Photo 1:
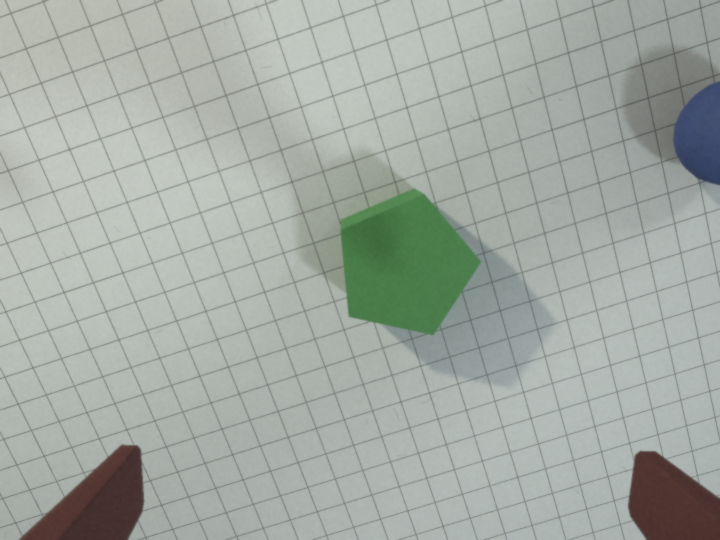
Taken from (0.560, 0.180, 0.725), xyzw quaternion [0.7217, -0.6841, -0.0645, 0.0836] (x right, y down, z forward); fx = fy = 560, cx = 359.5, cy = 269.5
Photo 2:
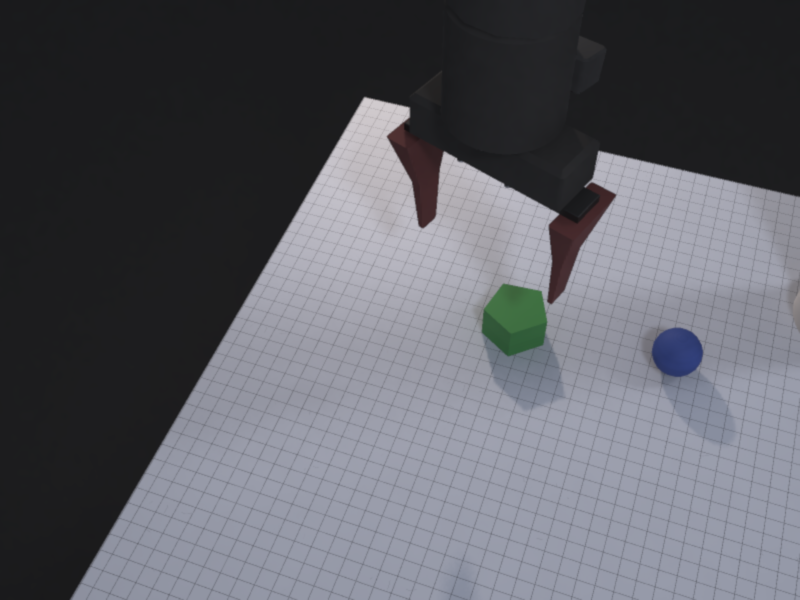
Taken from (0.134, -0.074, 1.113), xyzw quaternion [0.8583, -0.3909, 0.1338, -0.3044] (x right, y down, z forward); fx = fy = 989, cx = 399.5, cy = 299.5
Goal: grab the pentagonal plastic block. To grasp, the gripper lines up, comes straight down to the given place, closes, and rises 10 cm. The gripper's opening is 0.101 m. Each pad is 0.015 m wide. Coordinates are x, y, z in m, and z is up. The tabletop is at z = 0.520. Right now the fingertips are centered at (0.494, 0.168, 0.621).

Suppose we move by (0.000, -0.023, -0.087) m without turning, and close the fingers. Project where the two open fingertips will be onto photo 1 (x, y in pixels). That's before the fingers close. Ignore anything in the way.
(294, 340) and (574, 344)

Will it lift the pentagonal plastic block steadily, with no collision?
No.
